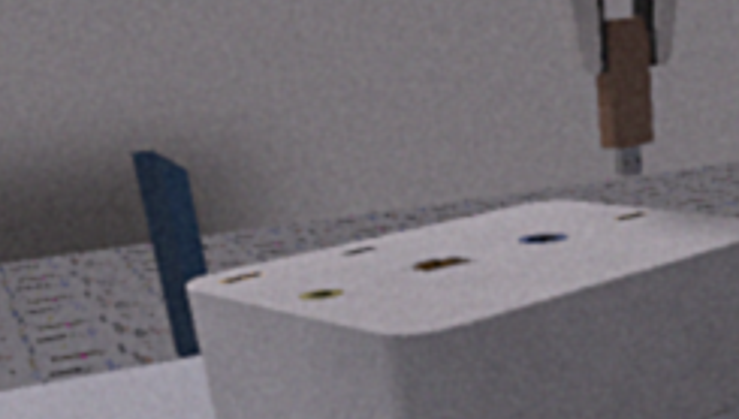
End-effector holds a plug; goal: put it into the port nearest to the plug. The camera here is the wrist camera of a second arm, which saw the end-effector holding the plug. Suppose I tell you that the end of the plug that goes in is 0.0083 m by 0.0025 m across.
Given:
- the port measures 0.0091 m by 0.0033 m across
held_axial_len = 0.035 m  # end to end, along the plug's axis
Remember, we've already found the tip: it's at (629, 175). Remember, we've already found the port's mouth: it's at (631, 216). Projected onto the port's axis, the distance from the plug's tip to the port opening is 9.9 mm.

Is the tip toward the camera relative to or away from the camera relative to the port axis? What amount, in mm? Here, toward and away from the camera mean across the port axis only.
Can't tell exactly from this view: somewhere between 13.0 mm toward and 5.0 mm away. I'd look again from closer, or from another side.
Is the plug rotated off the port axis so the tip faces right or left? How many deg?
0°
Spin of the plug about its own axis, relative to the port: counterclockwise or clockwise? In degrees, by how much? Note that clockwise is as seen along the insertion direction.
Unclear from this view: probably between 33° clockwise and 8° counterclockwise. I'd look again from closer, or from another side.
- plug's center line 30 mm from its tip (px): (621, 43)
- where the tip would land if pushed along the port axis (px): (632, 216)
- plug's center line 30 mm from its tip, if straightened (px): (621, 43)
